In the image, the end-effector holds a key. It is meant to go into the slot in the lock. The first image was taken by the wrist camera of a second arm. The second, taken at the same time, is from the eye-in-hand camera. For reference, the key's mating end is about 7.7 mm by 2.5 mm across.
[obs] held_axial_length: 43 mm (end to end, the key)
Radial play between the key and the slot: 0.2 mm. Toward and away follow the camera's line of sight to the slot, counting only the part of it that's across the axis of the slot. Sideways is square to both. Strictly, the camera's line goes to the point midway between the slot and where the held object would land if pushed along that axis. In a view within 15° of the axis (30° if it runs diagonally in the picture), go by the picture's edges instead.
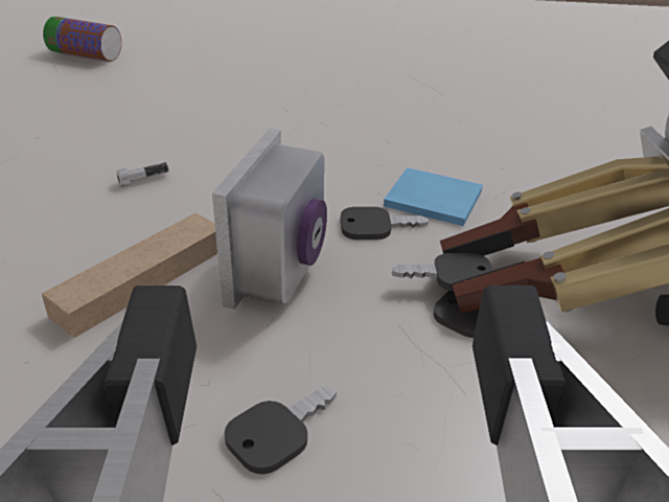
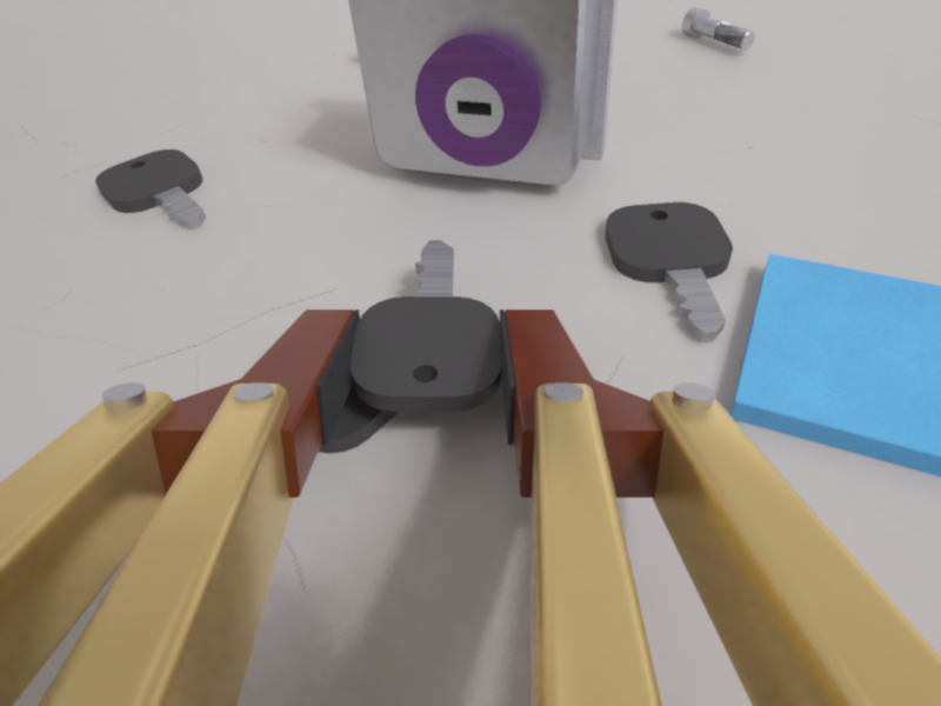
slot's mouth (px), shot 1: (317, 233)
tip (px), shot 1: (392, 272)
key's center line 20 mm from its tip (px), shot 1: (438, 271)
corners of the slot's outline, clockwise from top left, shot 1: (320, 225), (320, 230), (314, 241), (314, 235)
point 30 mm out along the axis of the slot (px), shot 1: (385, 246)
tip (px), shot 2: (435, 245)
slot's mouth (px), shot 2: (474, 108)
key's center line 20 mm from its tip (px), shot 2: (431, 307)
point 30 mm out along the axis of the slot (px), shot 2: (426, 174)
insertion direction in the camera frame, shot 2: [0.31, -0.68, 0.66]
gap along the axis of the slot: 33.5 mm
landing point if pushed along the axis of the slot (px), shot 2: (484, 166)
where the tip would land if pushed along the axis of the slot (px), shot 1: (318, 257)
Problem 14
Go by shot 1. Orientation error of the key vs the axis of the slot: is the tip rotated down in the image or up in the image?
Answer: down
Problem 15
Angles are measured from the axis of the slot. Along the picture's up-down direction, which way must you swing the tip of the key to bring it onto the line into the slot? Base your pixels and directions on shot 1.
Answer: Upward
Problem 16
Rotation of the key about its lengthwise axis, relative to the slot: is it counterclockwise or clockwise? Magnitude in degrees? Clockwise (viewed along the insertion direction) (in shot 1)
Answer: 4 degrees clockwise
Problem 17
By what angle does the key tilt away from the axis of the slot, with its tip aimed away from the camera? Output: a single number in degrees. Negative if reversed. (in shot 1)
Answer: -15
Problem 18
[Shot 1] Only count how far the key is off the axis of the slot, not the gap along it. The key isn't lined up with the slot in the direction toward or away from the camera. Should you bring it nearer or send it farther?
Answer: Nearer
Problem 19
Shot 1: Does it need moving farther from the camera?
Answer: No.
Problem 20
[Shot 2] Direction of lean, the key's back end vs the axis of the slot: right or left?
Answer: right
